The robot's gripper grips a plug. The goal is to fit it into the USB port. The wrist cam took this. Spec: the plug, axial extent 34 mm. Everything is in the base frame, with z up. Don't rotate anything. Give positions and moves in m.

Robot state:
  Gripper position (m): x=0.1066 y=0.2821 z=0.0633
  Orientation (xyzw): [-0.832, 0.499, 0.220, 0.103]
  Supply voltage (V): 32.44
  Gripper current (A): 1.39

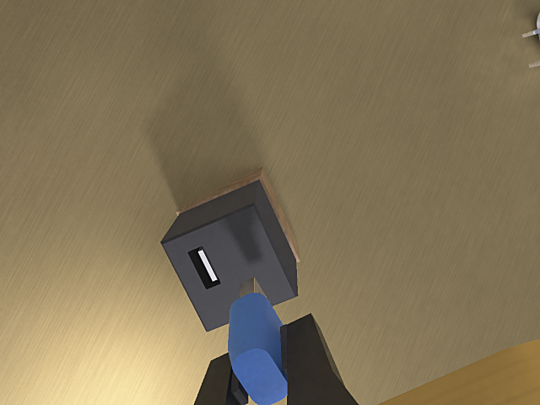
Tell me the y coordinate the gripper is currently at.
0.2821 m
